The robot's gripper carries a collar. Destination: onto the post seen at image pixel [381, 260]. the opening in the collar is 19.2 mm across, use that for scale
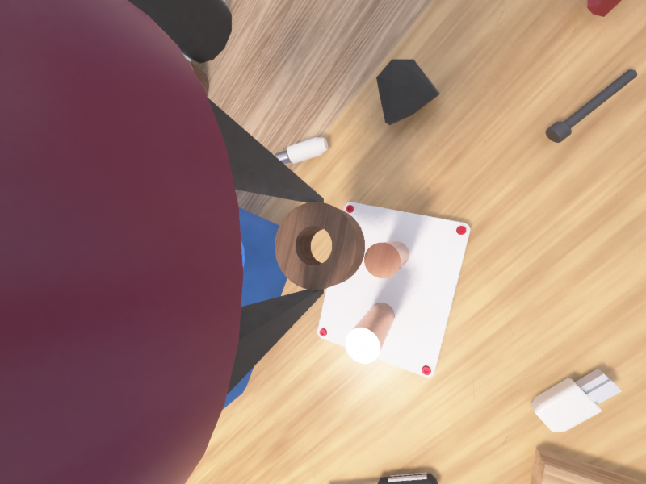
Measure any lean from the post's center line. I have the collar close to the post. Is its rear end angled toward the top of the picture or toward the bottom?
Top
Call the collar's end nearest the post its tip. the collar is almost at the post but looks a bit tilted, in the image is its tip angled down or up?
its tip is angled down.
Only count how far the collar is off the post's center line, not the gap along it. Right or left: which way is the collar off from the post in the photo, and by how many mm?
Left, 29.5 mm
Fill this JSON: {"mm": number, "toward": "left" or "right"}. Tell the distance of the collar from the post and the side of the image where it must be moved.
{"mm": 29.5, "toward": "right"}
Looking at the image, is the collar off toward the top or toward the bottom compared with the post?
It's off toward the top of the image.
